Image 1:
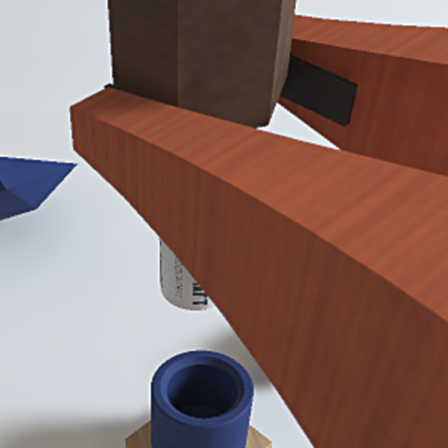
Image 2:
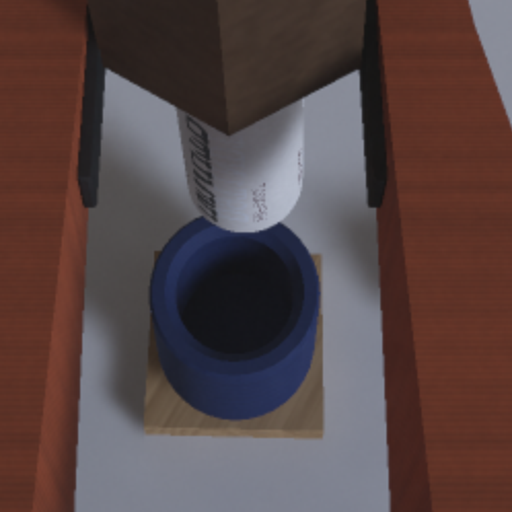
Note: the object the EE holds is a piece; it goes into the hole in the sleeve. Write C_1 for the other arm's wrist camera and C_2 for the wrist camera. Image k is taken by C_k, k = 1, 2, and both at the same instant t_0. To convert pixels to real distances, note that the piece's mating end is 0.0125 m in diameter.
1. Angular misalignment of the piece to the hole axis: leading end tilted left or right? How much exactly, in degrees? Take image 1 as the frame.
right, 1°
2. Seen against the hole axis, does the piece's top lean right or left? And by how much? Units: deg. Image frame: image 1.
left, 1°
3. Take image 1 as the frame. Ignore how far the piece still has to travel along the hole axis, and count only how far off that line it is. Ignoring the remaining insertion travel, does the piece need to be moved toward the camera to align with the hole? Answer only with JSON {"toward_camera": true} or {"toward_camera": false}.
{"toward_camera": true}
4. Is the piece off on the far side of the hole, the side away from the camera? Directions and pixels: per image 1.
Yes
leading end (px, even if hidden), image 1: (195, 289)
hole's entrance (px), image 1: (202, 386)
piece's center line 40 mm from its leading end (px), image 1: (201, 73)
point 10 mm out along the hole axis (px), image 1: (204, 351)
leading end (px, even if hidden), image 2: (245, 180)
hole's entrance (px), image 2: (234, 289)
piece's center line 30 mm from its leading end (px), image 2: (235, 45)
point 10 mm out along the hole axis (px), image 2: (233, 259)
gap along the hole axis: 2.18 cm
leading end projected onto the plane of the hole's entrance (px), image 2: (245, 253)
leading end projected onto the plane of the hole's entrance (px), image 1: (190, 371)
